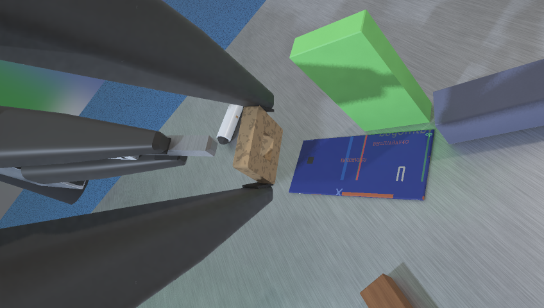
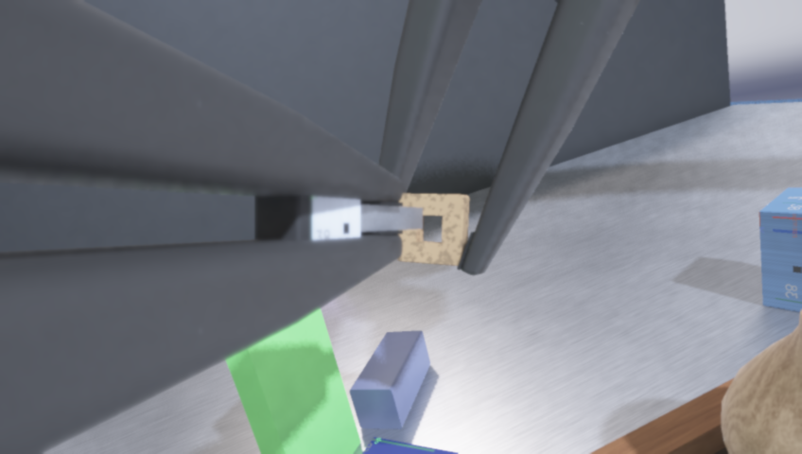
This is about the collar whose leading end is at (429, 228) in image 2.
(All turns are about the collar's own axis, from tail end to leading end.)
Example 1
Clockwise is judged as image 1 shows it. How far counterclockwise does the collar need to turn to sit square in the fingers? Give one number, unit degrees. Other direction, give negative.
20
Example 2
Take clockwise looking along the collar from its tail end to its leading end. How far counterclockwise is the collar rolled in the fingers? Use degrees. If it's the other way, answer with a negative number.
-20
